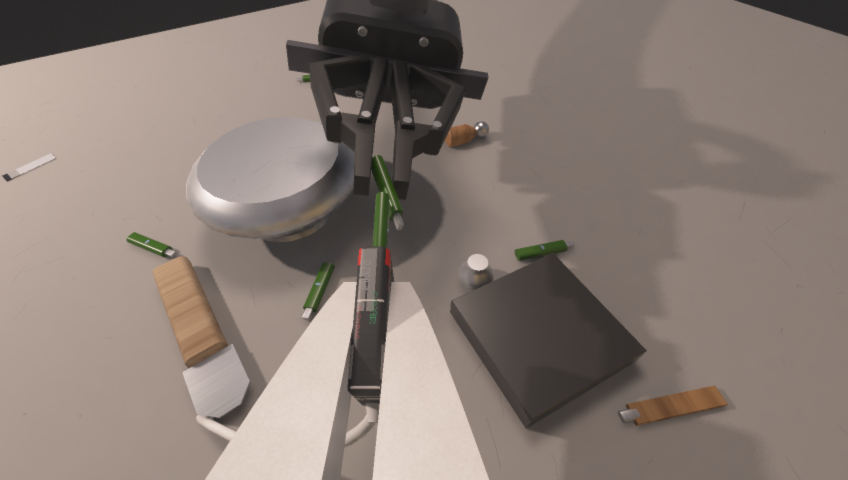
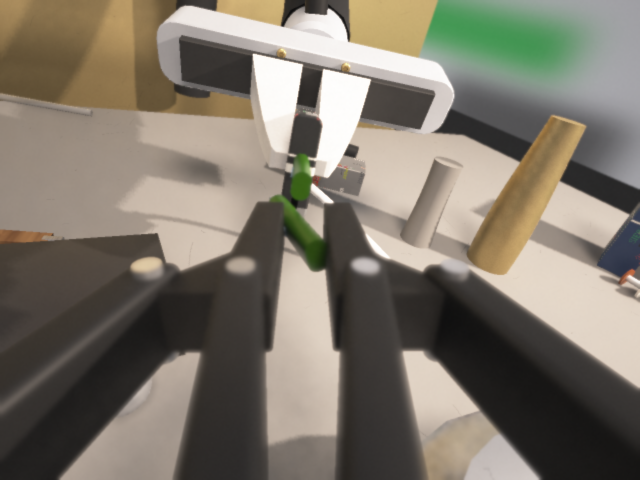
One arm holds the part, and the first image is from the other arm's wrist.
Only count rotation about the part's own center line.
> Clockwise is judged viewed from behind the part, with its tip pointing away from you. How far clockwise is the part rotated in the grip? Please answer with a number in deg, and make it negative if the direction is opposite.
-13.3
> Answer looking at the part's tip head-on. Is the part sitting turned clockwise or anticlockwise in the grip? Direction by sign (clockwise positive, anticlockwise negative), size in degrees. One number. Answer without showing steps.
13.3
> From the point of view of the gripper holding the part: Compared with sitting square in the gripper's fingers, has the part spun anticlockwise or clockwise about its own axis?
Anticlockwise
